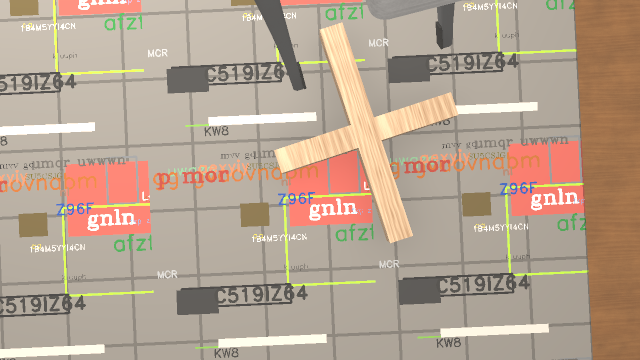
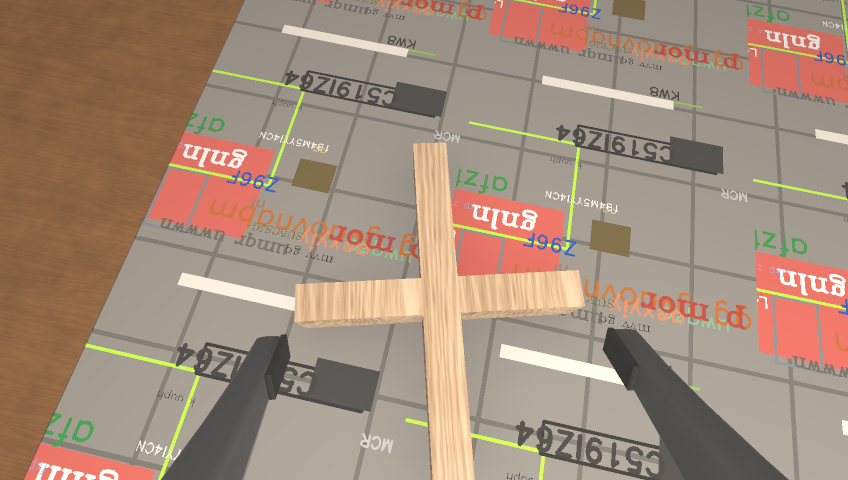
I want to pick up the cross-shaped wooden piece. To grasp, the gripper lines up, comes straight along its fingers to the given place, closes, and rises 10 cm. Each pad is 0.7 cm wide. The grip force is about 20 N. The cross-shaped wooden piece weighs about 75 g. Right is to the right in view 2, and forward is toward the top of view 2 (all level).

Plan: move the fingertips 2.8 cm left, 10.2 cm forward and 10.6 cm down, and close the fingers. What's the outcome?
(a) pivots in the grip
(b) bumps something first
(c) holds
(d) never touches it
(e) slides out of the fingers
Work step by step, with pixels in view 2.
Open fingertips: (307, 175) and (452, 174)
Their height above the table: 1.0 cm
Way in: clear.
The fingers overlap it by 2.4 cm from their tips.
Width at the pads: 2.2 cm
Once gripped, the pads press on it head-on.
Weight: about 75 g
Center of mass: (439, 299)
The pads can hold that.
Answer: c
